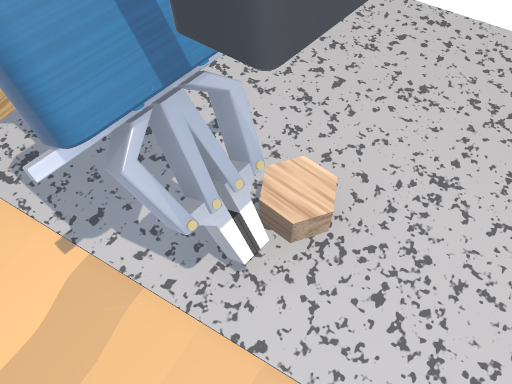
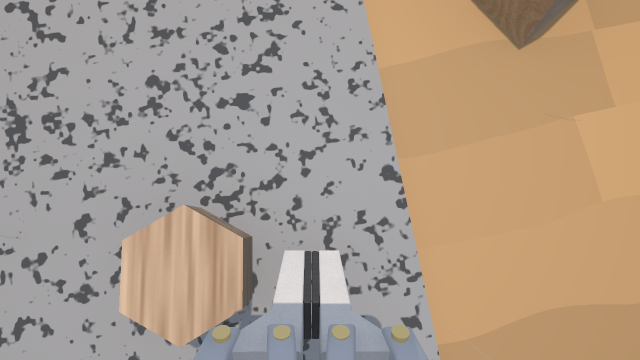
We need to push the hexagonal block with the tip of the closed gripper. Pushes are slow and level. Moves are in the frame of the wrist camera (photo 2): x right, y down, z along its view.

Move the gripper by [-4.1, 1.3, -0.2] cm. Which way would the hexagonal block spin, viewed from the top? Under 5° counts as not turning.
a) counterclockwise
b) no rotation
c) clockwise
c
